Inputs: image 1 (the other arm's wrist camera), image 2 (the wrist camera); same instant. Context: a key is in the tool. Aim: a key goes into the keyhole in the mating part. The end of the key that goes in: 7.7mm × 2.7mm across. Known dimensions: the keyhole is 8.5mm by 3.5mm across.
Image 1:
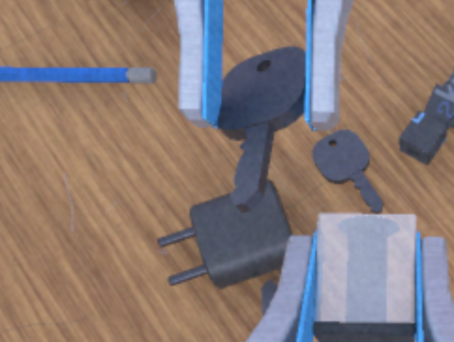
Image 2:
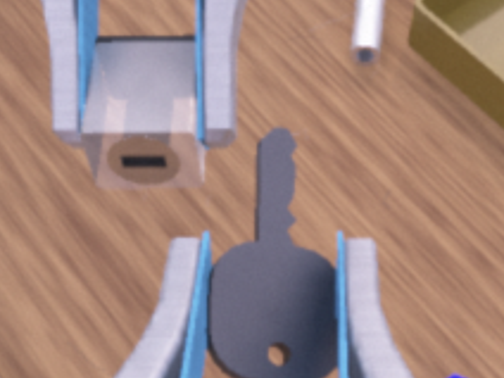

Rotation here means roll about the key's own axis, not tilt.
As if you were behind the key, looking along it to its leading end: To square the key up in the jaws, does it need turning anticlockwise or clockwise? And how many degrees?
21° anticlockwise
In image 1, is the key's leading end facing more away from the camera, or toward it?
toward
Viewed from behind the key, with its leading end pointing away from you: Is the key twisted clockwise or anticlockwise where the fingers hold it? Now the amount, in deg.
21° clockwise
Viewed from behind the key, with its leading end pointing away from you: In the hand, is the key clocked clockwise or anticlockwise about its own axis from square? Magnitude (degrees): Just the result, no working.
21° clockwise
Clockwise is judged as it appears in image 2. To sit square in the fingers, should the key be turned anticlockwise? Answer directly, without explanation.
yes
